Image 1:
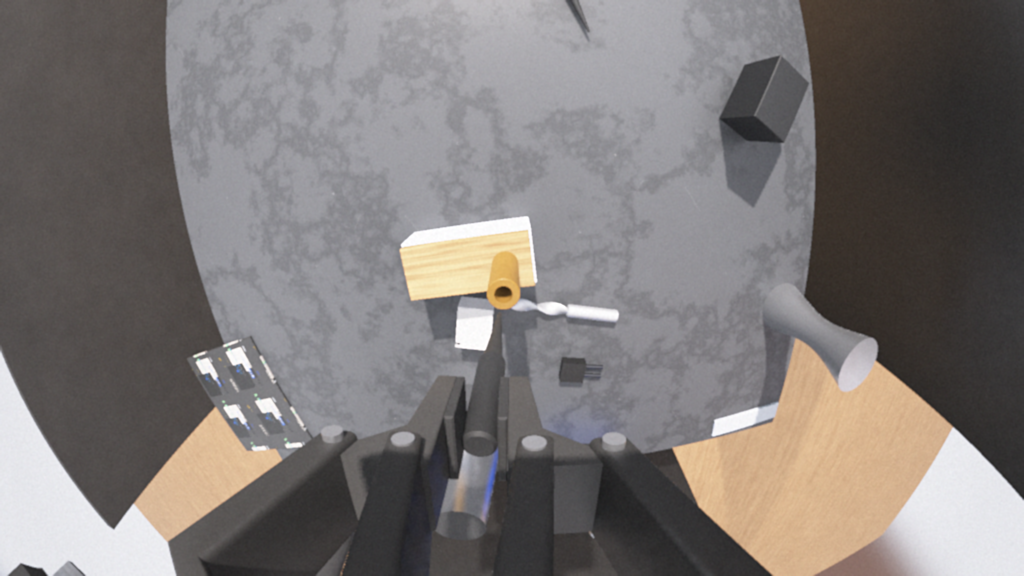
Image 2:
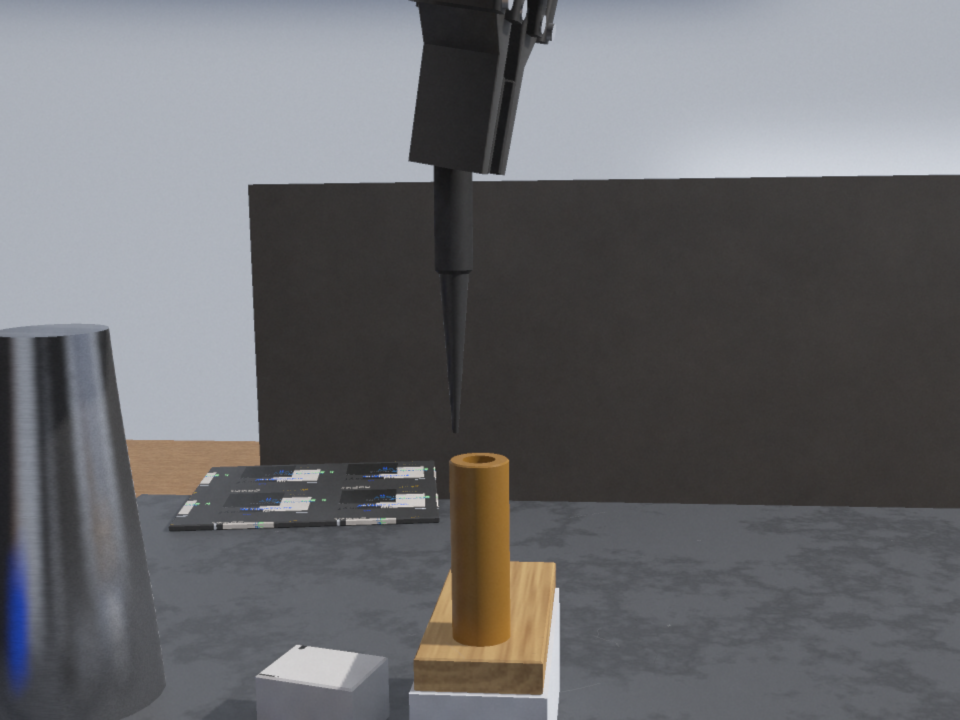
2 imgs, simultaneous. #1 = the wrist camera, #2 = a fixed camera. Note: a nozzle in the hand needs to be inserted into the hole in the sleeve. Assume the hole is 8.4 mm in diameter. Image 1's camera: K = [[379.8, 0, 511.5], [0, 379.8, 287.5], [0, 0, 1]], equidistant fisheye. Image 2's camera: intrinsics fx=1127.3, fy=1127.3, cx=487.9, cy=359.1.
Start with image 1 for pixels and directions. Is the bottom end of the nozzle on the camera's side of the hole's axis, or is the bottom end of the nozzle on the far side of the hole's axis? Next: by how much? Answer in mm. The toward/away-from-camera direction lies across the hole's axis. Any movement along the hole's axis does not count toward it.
far side, 6.6 mm
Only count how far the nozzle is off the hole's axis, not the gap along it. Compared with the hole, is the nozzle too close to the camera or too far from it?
Too far
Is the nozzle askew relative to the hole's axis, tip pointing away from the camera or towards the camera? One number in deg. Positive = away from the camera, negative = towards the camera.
0
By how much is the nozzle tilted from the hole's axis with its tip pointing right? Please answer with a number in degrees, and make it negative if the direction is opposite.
2
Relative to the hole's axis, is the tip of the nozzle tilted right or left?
right
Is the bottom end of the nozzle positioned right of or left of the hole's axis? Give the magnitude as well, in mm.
left, 1.1 mm
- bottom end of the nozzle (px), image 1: (499, 313)
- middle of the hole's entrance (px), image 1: (503, 294)
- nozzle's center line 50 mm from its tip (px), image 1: (489, 377)
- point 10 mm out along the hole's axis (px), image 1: (502, 303)
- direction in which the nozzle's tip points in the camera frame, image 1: [0.04, -0.36, 0.93]
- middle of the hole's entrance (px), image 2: (479, 459)
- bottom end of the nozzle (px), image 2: (455, 432)
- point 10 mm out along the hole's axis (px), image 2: (478, 420)
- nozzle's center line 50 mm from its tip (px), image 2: (453, 235)
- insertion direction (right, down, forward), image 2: [0.01, 0.99, 0.15]
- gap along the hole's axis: 6.3 mm
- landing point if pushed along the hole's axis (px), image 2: (455, 456)
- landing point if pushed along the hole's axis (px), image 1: (500, 307)
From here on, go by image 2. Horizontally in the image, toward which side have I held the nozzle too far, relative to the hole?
The left.
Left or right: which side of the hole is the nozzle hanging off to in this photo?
left
